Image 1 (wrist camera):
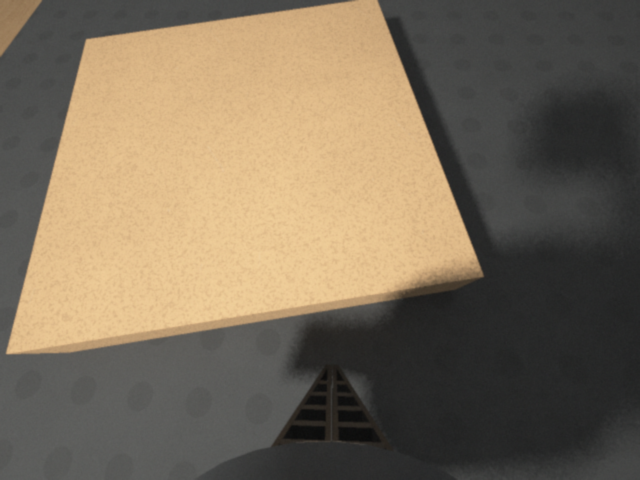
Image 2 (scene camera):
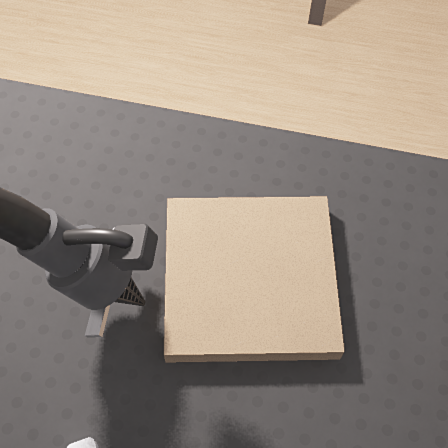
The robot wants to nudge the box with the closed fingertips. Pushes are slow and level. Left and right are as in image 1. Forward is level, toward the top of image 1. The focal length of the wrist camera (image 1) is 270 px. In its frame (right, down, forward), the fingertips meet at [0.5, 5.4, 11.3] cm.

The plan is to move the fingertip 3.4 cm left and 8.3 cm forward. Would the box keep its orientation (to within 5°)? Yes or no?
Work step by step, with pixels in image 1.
The push goes from [332, 369] to [266, 196].
In image 1, it goes mostly up.
The center of mass is at [246, 147]. Projected to the push's height, it's at [250, 157].
The push's line passes through the center of mass.
Pushing up, through the center of mass, slides it with almost no turn.
Answer: Yes

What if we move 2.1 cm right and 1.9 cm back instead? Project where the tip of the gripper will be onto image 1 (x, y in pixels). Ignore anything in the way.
[386, 424]
